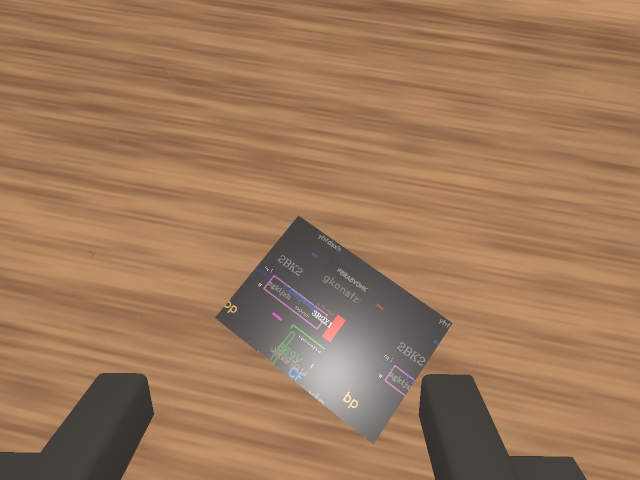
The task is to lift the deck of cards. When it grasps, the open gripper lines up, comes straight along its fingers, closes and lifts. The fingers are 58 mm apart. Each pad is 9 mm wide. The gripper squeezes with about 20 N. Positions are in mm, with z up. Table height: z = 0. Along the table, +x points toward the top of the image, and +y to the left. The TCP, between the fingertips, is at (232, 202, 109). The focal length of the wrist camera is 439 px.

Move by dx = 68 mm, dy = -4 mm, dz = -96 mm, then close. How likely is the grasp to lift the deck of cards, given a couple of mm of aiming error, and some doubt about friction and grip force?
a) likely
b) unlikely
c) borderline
b
